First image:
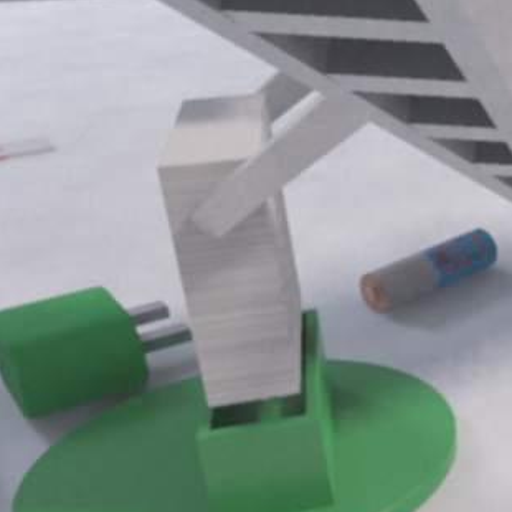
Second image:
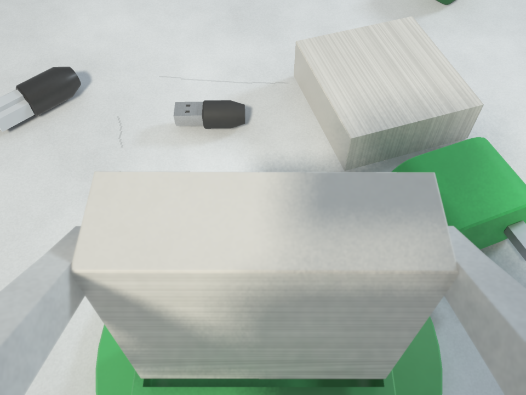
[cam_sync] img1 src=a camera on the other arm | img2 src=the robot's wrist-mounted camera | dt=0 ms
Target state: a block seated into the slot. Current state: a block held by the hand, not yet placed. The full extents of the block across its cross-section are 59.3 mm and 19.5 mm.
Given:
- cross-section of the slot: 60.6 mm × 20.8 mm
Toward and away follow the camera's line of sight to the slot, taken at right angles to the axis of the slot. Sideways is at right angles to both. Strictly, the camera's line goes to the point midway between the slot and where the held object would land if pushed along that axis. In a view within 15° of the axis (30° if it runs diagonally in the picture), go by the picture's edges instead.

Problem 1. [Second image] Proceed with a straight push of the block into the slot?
Yes. It's lined up and straight, so guide it straight in.
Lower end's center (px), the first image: [259, 347]
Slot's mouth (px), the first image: [262, 366]
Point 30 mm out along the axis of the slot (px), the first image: [240, 254]
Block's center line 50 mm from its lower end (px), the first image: [221, 154]
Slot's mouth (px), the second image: [263, 346]
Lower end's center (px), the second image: [263, 339]
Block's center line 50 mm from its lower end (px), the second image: [264, 239]
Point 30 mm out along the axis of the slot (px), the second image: [263, 298]
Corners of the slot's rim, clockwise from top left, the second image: [153, 308], [374, 308], [384, 387], [142, 387]
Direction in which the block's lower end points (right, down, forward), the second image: [-0.01, 0.58, 0.82]
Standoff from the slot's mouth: 5 mm
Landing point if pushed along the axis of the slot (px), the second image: [263, 346]
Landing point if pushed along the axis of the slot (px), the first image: [263, 366]
